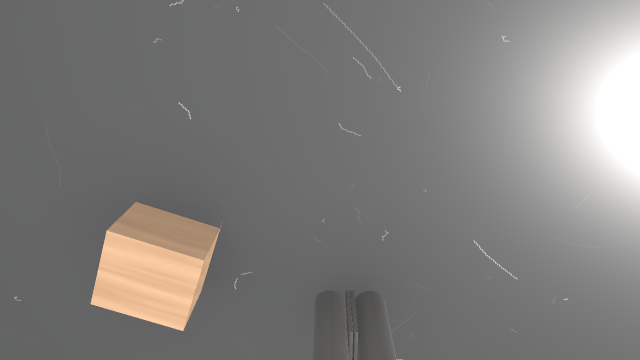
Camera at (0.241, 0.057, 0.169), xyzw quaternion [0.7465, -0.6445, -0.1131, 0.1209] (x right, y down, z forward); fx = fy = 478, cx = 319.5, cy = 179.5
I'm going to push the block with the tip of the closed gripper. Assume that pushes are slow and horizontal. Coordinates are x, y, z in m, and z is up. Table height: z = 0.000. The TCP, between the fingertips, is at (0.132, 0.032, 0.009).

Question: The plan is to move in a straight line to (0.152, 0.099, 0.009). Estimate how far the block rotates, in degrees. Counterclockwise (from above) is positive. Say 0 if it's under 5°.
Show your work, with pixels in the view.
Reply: The push goes from (349, 316) to (181, 248).
In the view, it goes mostly left.
The center of mass is at (158, 264). Projected to the push's height, it's at (162, 259).
The push's line passes above the center of mass.
Pushing left, above the center of mass, turns it counterclockwise.
Answer: 22

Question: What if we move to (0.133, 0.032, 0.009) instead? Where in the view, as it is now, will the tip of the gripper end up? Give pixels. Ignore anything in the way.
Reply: (349, 313)

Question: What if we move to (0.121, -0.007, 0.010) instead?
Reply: (440, 353)
